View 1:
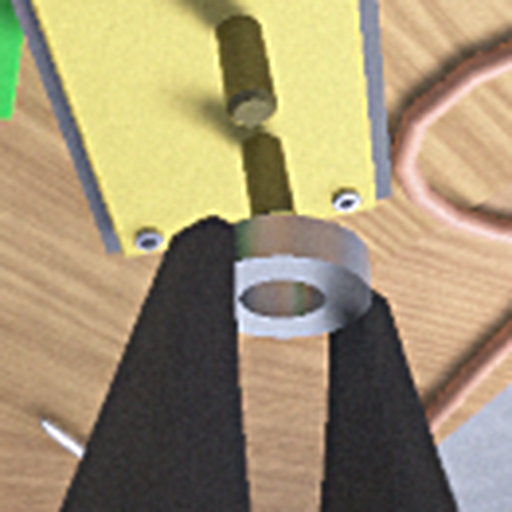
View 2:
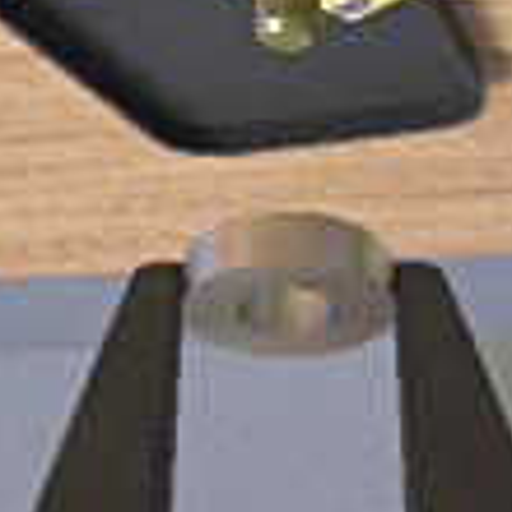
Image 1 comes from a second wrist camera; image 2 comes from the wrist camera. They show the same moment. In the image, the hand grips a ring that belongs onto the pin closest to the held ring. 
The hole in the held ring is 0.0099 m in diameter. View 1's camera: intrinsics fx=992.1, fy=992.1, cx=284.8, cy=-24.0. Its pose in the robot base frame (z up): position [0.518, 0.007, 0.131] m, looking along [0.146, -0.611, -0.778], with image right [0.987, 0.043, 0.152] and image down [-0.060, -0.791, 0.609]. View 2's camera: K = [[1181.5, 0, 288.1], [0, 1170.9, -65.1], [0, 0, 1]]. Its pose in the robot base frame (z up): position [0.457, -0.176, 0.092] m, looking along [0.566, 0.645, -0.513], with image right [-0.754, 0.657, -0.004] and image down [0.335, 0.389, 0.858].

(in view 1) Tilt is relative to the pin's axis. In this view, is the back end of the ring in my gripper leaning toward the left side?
Yes
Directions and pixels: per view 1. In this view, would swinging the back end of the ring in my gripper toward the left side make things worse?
Yes
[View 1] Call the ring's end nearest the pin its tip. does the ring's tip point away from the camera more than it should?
no
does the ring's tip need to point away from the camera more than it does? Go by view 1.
yes
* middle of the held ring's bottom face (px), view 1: [282, 256]
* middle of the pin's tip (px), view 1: [253, 113]
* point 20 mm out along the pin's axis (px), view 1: [274, 232]
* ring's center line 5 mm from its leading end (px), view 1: [282, 297]
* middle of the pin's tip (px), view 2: [289, 40]
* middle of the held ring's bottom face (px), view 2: [288, 262]
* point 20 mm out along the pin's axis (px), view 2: [288, 221]
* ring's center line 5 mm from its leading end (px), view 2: [288, 310]
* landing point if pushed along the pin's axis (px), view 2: [289, 42]
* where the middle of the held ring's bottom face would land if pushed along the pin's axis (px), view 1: [256, 110]
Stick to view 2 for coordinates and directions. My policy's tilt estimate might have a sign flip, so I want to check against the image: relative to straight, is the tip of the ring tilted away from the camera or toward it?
The tip is tilted away from the camera.
